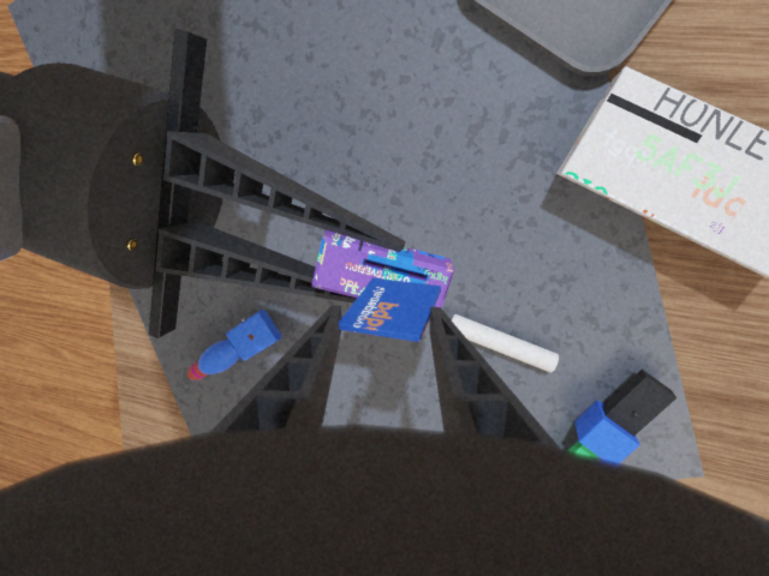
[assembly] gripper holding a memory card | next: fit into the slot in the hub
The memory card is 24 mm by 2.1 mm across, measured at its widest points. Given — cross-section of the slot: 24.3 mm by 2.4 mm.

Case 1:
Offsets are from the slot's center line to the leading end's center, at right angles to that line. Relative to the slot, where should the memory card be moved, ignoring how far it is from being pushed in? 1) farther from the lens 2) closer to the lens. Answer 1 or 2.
2
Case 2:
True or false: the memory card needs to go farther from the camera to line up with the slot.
False
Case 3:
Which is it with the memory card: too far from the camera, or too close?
Too far from the camera, 0.7 mm.
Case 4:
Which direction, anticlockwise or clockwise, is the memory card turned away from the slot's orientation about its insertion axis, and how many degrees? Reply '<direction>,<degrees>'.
anticlockwise,14
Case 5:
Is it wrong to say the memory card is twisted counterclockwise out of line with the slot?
No
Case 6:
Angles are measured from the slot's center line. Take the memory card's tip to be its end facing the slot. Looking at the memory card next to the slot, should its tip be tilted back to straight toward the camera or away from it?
Its tip should be tilted back away from the camera.
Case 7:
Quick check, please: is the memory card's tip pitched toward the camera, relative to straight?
Yes
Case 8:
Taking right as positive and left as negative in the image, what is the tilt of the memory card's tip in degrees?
16°
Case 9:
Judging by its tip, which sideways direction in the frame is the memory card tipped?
Right
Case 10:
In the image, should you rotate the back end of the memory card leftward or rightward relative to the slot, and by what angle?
Rightward, 16°
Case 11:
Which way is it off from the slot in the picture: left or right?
Right
